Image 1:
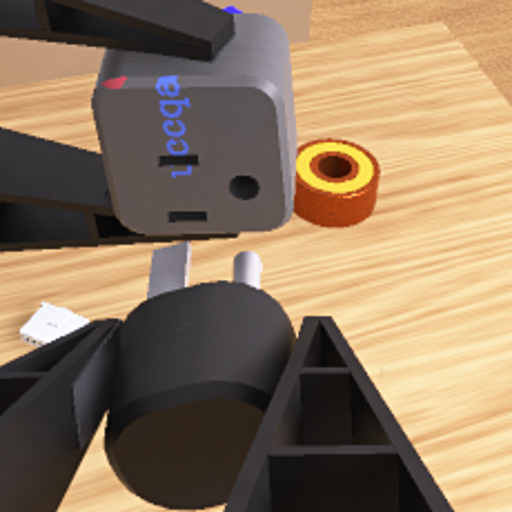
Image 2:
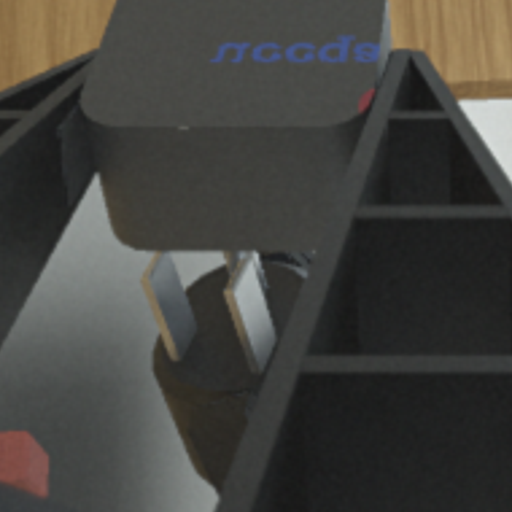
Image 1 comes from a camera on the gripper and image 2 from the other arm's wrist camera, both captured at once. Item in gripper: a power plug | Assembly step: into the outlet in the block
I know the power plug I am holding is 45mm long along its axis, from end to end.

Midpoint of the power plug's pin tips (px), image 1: (214, 268)
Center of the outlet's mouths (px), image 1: (211, 188)
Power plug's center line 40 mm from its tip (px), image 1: (204, 431)
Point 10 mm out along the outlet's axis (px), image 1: (206, 223)
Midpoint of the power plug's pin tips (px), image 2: (209, 240)
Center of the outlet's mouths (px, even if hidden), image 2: (221, 157)
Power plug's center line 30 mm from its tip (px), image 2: (253, 368)
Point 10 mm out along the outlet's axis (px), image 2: (231, 211)
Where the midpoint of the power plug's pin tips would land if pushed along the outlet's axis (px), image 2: (192, 150)
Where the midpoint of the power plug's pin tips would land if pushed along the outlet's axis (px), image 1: (222, 206)
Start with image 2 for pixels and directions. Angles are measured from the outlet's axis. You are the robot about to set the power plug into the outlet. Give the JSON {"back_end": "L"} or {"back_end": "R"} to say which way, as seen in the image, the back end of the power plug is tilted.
{"back_end": "R"}
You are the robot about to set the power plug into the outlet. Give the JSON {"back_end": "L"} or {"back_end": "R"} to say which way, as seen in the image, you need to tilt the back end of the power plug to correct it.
{"back_end": "L"}
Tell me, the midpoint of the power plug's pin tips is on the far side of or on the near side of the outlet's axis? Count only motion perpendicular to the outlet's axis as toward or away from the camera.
Far side
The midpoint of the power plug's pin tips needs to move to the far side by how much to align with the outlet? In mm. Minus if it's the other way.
-3
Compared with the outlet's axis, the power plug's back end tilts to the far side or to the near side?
Far side
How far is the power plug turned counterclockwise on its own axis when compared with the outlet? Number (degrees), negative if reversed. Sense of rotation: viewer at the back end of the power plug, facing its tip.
14
